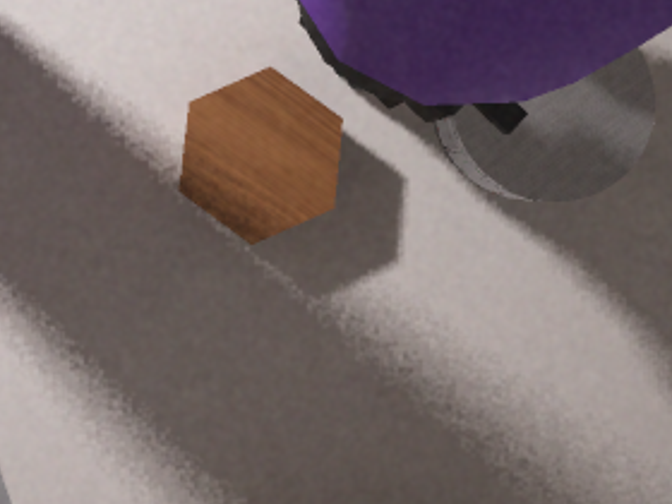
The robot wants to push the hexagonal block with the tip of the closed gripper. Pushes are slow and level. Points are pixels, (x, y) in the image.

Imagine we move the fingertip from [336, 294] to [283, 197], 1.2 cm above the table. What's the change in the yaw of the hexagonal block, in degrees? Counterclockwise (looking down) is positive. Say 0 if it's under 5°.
0

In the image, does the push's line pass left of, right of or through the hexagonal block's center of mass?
Through it
